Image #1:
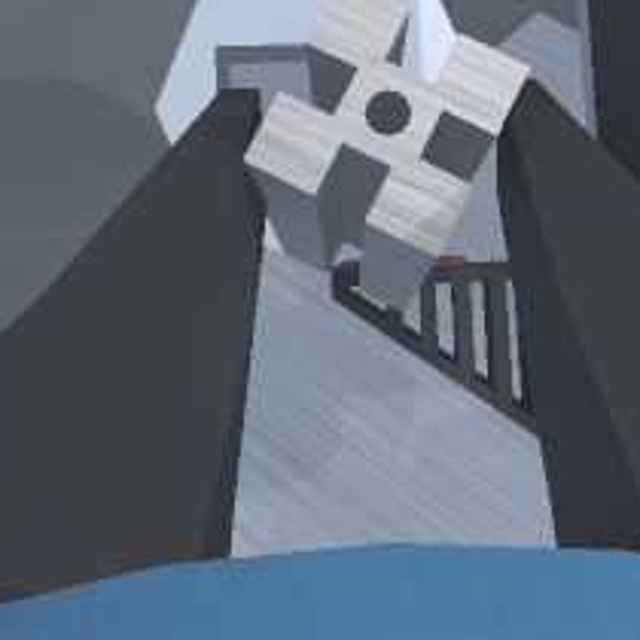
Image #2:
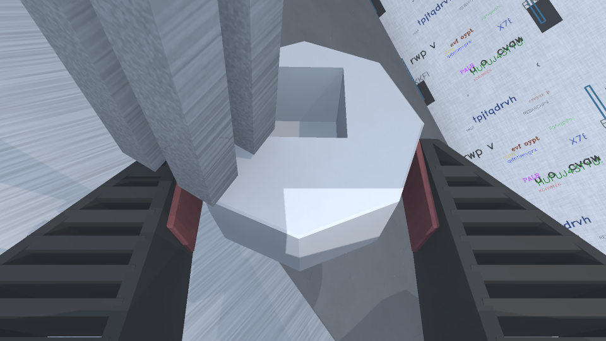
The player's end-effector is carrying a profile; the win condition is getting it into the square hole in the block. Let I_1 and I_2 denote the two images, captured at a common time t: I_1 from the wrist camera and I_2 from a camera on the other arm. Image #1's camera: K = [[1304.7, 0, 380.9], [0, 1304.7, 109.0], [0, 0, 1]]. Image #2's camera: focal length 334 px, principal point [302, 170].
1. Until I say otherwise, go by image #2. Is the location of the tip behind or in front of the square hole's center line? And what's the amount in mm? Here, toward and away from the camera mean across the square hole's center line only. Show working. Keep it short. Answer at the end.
Tip at [202, 139], square hole at [298, 99]
Gap along the axis ≈ 3.0 mm
Pushed straight in, it lands at [206, 148]
Its miss has a component of 32.5 px toward the viewer
Scale that way ≈ 3.74 px/mm
Offset = 32.5 / 3.74 = 8.7 mm
Answer: 8.7 mm in front
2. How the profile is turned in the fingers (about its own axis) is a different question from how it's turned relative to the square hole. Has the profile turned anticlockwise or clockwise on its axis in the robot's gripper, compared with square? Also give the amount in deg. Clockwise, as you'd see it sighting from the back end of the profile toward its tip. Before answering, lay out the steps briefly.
Across its tip, its midline runs from [166, 178] to [233, 106]
Square in the fingers, that would run from [192, 186] to [210, 99]
So it's rolled about 28° clockwise
Answer: 28° clockwise
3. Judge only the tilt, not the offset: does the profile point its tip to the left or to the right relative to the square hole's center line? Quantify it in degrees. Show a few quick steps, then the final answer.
Tip at [202, 139]
20 mm back along its center line: [181, 59]
If it were straight, that would be at [165, 55]
The difference has a component of 15.4 px to the right
At about 7.39 px/mm, that's 15.4 / 7.39 = 2.1 mm
Its back end leans asin(2.1 / 20) = 6° that way, so its tip points to the left
Answer: 6° left
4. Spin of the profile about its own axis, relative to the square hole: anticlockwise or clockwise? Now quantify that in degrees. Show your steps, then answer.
Across its tip, its midline runs from [166, 178] to [233, 106]
Matched to the square hole, that would run from [192, 186] to [210, 99]
So it's rolled about 28° clockwise
Answer: 28° clockwise
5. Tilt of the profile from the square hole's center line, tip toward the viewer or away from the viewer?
Away
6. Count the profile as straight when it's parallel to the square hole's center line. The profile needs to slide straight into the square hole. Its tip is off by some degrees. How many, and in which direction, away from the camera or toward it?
3 degrees, away from the camera.
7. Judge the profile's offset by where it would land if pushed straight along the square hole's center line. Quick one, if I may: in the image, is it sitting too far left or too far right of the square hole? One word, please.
left
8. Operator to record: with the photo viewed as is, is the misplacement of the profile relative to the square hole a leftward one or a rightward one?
Leftward
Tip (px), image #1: [372, 223]
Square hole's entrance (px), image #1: [282, 109]
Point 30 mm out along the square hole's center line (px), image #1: [264, 86]
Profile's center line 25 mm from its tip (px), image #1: [376, 198]
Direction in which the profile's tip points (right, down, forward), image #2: [-0.11, 0.48, 0.87]
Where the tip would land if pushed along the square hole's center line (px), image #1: [373, 223]
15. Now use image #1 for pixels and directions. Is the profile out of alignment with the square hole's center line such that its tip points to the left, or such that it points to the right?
Left
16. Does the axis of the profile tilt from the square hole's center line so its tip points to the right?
No
